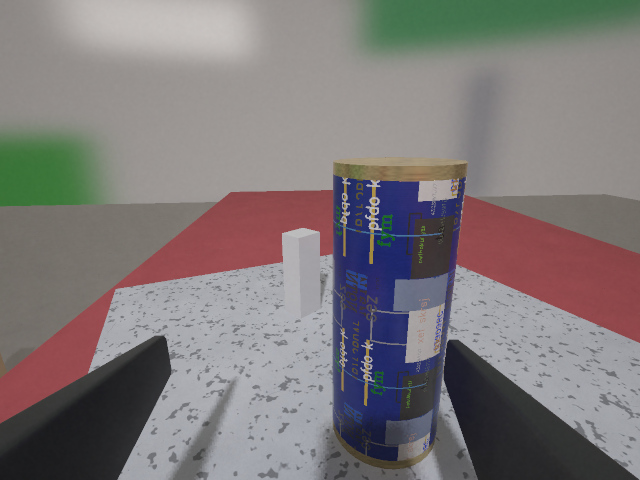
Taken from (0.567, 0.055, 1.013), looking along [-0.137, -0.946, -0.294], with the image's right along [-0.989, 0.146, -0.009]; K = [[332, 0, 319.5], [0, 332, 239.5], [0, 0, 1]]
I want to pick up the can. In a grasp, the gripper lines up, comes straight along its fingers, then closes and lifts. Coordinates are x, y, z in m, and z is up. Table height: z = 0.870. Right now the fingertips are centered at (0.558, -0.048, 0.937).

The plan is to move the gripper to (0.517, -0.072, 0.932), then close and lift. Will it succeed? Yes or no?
Yes

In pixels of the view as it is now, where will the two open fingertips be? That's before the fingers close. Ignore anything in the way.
(279, 322) and (504, 324)

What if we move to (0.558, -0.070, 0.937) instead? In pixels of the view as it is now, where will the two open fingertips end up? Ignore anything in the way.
(183, 322) and (419, 325)

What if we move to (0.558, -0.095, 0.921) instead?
(198, 325) and (395, 328)

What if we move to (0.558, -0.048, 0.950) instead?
(163, 322) and (448, 326)

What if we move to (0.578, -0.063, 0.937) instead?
(127, 337) and (380, 341)
